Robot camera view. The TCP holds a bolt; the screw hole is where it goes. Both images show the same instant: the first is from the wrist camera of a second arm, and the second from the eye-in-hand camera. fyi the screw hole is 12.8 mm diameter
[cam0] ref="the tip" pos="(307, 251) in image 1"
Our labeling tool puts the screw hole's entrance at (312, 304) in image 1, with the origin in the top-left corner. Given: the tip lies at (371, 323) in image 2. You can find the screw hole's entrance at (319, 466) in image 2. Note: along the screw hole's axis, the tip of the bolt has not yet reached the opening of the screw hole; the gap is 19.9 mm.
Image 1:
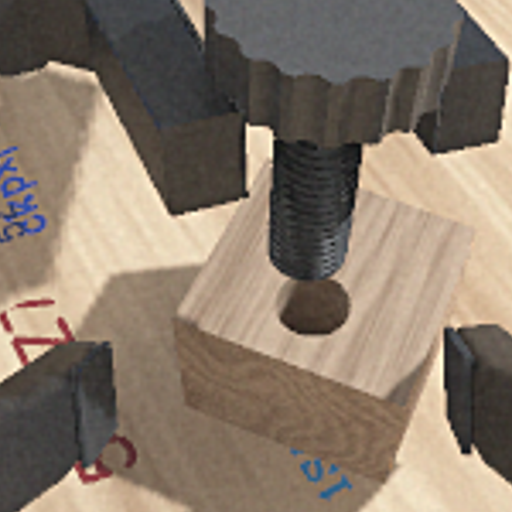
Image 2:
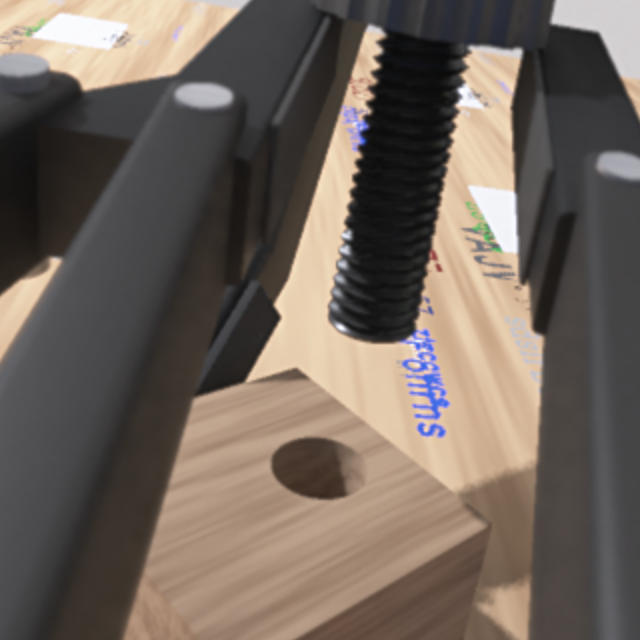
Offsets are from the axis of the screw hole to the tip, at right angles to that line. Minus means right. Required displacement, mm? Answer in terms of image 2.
2.9 mm

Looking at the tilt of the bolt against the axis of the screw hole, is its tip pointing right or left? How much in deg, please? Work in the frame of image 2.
Right, 1°

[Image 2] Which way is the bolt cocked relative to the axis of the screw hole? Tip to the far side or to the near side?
Near side

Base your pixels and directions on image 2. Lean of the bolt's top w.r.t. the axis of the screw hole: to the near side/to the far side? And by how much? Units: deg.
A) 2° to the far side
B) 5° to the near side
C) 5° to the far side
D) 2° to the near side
A

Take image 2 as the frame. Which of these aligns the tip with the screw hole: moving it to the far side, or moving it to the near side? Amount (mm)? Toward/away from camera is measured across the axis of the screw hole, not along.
Near side, 3.0 mm

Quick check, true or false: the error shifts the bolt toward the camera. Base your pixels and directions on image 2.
False
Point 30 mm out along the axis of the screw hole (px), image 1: (320, 187)
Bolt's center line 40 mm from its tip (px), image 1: (327, 55)
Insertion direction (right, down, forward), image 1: [-0.01, 0.52, 0.85]
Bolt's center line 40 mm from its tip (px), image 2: (429, 20)
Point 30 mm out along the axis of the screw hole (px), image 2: (361, 257)
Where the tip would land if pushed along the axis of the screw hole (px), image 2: (343, 457)
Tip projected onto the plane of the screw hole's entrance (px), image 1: (302, 323)
